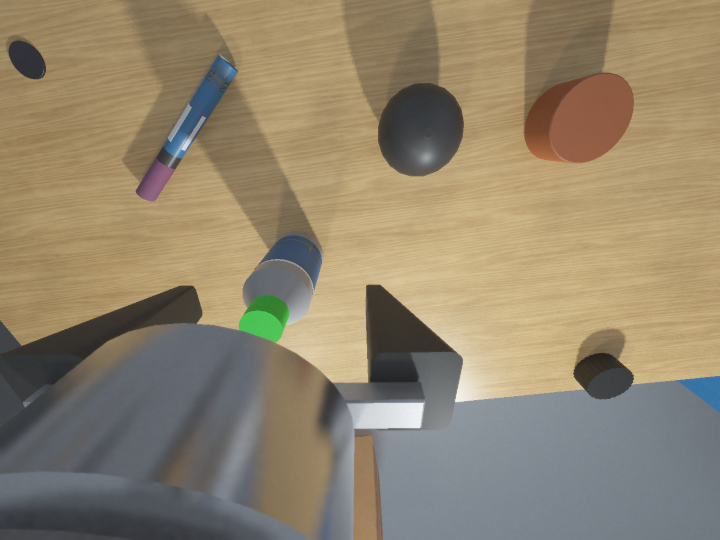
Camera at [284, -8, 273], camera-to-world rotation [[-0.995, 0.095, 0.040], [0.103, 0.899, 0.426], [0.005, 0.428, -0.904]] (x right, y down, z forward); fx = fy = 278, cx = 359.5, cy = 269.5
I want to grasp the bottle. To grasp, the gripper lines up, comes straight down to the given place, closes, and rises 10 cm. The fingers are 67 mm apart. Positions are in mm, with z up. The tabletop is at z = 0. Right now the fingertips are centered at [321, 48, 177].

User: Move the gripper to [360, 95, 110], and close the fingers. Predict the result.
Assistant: It's held firmly, and lifts cleanly.

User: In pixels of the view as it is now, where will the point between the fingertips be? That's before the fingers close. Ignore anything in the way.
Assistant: [266, 313]

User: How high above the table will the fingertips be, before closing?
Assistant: 110 mm
